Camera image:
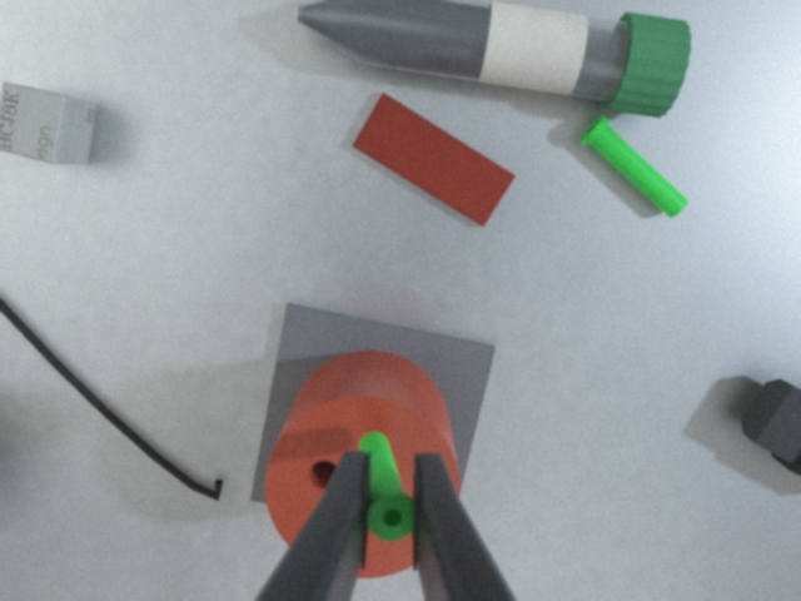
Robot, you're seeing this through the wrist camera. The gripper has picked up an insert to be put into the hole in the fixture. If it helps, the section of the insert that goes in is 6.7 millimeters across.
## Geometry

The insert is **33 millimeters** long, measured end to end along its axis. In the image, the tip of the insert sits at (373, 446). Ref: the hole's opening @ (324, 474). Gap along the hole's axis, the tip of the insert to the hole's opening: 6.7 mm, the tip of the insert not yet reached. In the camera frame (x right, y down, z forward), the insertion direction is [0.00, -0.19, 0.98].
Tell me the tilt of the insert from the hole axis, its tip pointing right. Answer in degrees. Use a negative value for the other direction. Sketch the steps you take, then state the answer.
Tip at (373, 446)
30 mm back along its center line: (390, 509)
If it were straight, that would be at (367, 510)
The difference has a component of 22.6 px right
At about 5.48 px/mm, that's 22.6 / 5.48 = 4.1 mm
Its rear end leans asin(4.1 / 30) = 8° that way, so its tip points left
So: -8
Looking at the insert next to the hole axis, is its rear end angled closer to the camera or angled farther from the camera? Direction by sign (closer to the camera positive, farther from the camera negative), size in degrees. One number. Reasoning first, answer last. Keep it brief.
Tip at (373, 446)
30 mm back along its center line: (390, 509)
If it were straight, that would be at (367, 510)
The difference has a component of 4.1 px closer to the camera
At about 5.1 px/mm, that's 4.1 / 5.1 = 0.8 mm
Its rear end leans asin(0.8 / 30) = 2° that way, so its tip points farther from the camera
So: +2
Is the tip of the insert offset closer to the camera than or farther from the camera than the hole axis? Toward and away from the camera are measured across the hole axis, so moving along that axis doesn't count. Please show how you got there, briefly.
Tip at (373, 446), hole at (324, 474)
Gap along the axis ≈ 6.7 mm
Pushed straight in, it lands at (374, 434)
Its miss has a component of 48.0 px closer to the camera
Scale that way ≈ 4.01 px/mm
Offset = 48.0 / 4.01 = 12.0 mm
So: closer
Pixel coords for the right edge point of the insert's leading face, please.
(388, 447)
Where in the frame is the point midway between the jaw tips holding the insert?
(391, 487)
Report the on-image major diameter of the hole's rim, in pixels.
31 px
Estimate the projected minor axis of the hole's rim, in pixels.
28 px
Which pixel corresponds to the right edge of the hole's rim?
(339, 477)
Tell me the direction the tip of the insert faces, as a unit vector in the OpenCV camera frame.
[-0.14, -0.18, 0.97]
